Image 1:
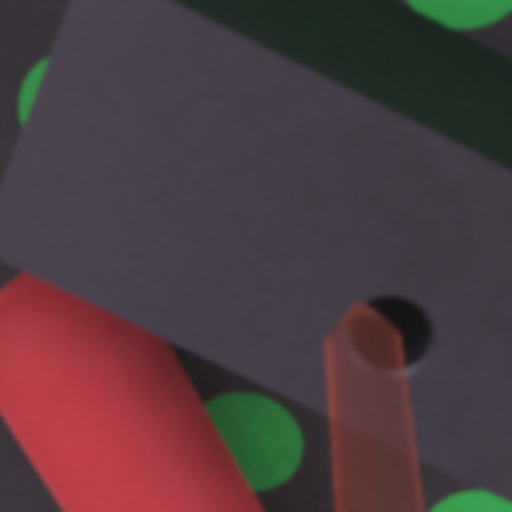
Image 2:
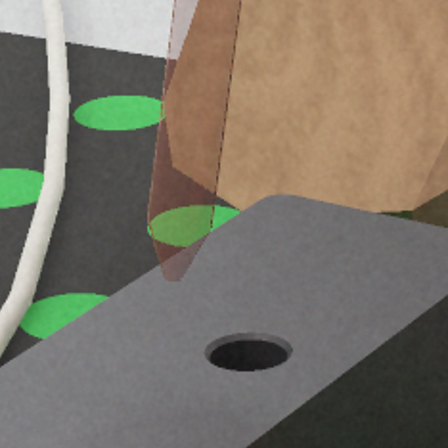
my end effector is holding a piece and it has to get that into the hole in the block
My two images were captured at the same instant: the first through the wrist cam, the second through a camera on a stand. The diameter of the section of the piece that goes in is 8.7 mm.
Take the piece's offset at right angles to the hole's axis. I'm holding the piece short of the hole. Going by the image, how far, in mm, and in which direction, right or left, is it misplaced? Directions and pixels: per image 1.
4.4 mm, left

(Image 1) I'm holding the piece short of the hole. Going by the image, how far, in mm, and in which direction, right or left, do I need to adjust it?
4.4 mm, right

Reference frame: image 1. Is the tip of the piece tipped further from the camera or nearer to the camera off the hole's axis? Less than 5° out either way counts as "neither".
nearer

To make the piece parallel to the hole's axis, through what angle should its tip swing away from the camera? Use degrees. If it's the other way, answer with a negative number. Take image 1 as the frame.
7

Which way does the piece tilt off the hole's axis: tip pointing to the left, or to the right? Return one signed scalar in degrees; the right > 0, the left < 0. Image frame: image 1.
-10

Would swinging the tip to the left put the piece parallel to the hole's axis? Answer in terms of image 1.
no

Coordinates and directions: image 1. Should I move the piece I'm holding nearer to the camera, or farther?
I should move it farther.

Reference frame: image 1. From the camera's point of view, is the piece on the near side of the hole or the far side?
The near side.
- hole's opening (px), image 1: (390, 337)
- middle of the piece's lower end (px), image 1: (359, 309)
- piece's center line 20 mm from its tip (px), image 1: (369, 411)
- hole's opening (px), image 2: (248, 351)
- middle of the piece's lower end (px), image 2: (172, 279)
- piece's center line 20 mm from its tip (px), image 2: (190, 134)
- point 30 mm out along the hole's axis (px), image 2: (241, 146)
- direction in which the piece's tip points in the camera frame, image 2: [-0.12, 0.95, 0.29]
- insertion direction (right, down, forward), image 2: [0.05, 0.91, 0.42]
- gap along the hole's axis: 11.9 mm
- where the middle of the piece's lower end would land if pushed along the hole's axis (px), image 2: (176, 359)
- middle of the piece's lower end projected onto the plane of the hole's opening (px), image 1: (368, 269)

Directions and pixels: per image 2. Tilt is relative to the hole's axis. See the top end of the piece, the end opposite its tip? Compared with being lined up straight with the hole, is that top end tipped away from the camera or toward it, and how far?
Away from the camera, 8 degrees.

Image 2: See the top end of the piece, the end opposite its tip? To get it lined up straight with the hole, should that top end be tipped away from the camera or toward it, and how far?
Toward the camera, 8 degrees.

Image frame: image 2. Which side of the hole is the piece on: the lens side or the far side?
the lens side

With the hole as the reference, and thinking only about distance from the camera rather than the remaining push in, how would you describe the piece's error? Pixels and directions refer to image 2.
Closer to the camera than the target

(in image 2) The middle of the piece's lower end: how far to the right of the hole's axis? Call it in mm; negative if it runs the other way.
-9.8
